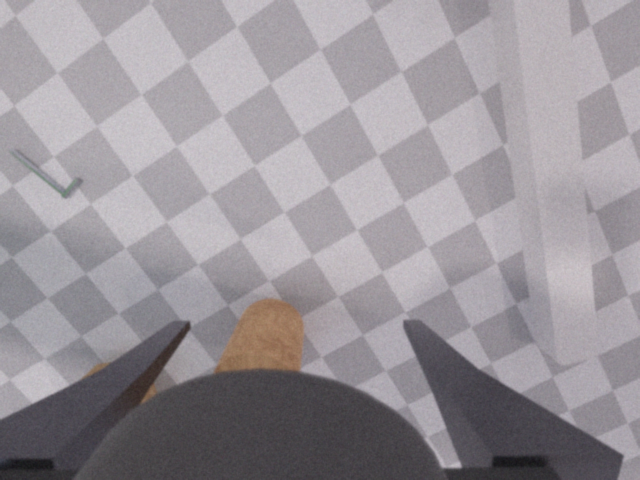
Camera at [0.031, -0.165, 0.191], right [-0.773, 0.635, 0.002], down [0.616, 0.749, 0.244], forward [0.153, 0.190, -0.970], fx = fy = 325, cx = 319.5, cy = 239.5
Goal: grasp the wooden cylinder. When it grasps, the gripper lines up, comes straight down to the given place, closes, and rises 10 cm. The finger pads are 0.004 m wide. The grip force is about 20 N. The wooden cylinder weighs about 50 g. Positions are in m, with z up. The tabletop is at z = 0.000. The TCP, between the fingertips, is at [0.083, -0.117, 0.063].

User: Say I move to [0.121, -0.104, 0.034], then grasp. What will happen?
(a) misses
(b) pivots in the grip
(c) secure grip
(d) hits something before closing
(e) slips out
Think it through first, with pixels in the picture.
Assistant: Open fingertips: [178, 354] and [347, 353]
Their height above the table: 0.034 m
Way in: clear.
The fingers overlap it by 0.025 m from their tips.
Width at the pads: 0.042 m
Once gripped, the pads press on it head-on.
Weight: about 50 g
Center of mass: [263, 355], 0.004 m horizontally from the middle of where it's gripped
The pads can hold that.
Answer: c

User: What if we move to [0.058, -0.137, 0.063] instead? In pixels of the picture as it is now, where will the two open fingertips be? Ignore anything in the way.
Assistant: [200, 254] and [424, 253]
